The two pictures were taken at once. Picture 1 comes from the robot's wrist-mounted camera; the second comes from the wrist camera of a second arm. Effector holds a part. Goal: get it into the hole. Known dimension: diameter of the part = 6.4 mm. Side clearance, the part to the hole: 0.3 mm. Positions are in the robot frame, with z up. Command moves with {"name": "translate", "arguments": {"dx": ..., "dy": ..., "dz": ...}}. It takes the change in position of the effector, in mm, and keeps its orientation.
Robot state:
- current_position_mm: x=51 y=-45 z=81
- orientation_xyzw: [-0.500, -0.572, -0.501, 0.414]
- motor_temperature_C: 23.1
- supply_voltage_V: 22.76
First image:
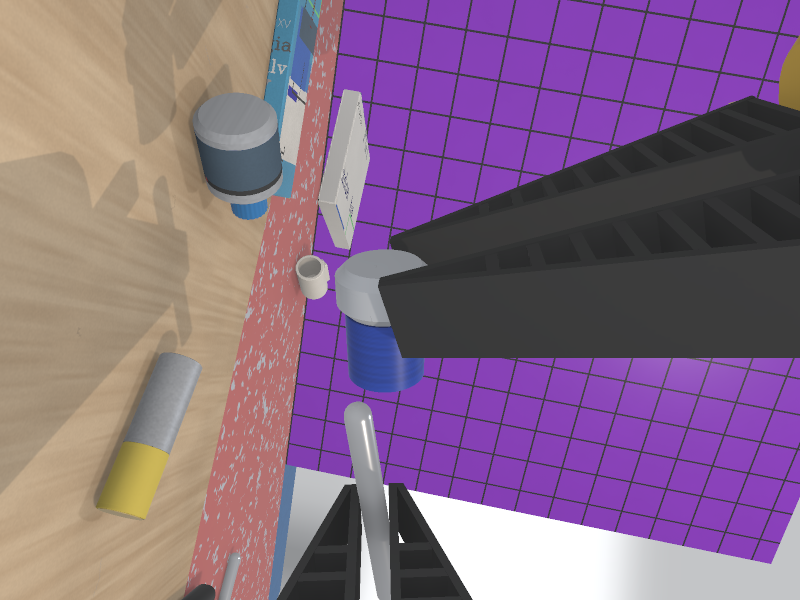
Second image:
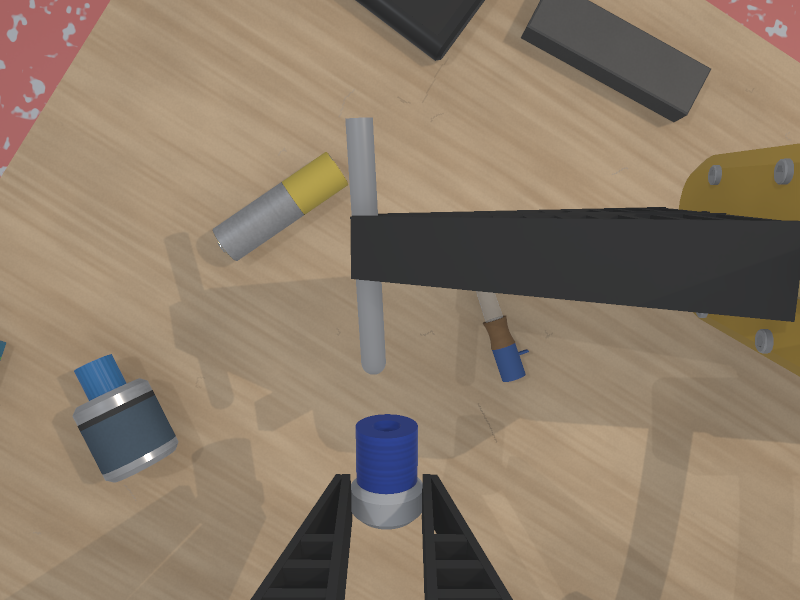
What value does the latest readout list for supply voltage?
22.76 V
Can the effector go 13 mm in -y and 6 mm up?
{"name": "translate", "arguments": {"dx": 0, "dy": -13, "dz": 6}}
